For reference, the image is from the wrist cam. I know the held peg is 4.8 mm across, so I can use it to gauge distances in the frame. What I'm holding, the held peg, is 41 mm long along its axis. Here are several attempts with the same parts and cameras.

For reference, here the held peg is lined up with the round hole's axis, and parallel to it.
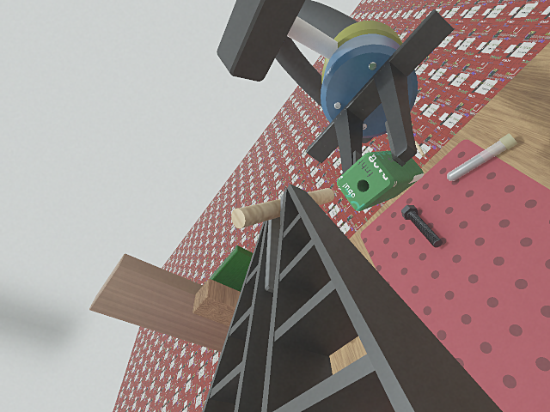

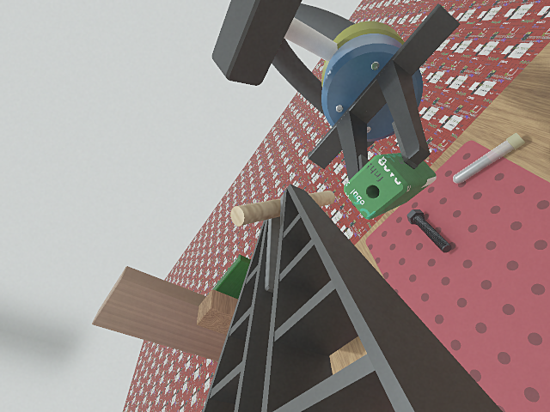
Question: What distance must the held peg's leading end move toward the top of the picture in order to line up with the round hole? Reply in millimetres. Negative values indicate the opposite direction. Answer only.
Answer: -2.4

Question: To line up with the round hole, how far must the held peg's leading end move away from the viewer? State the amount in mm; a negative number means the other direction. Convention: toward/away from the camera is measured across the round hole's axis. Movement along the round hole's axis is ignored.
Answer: -6.9

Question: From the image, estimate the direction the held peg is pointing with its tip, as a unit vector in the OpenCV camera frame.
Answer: [0.64, -0.12, 0.76]

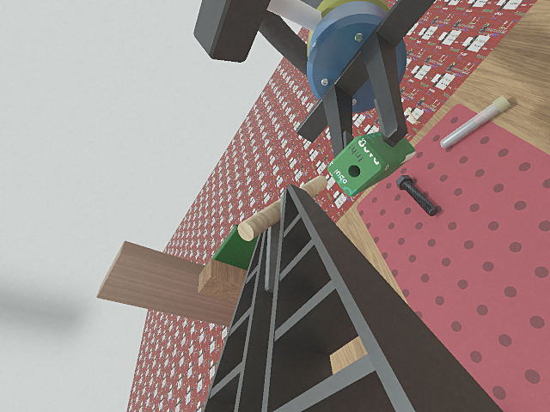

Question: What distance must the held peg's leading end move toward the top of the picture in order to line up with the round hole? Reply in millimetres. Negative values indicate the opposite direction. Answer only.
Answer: -1.0

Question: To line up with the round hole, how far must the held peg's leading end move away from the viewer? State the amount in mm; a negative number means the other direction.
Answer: -0.4

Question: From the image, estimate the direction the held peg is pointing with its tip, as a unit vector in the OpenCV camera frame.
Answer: [0.53, -0.34, 0.78]
